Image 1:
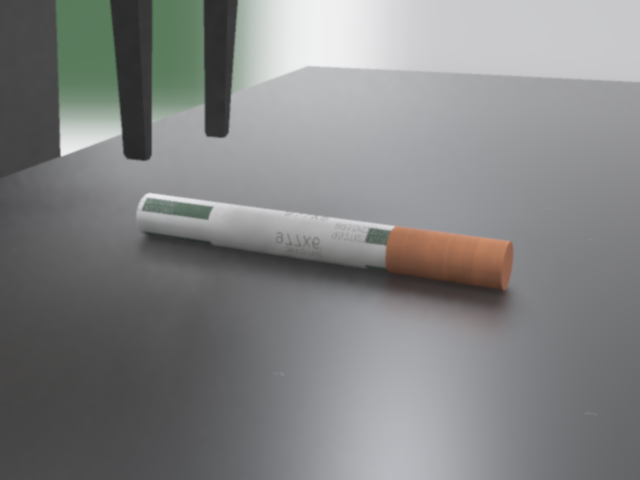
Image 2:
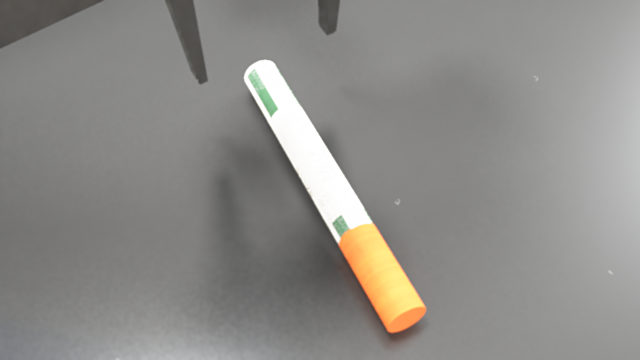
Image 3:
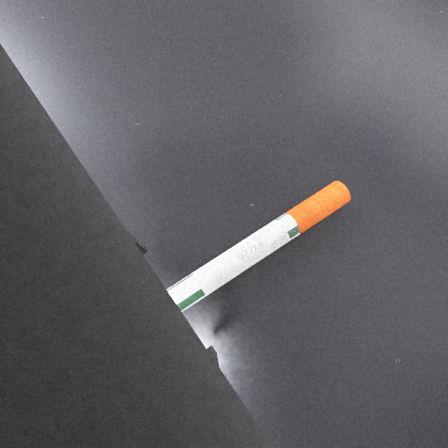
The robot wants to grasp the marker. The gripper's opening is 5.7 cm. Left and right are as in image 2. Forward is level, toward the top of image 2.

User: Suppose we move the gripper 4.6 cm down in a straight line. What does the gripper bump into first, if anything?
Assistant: The table
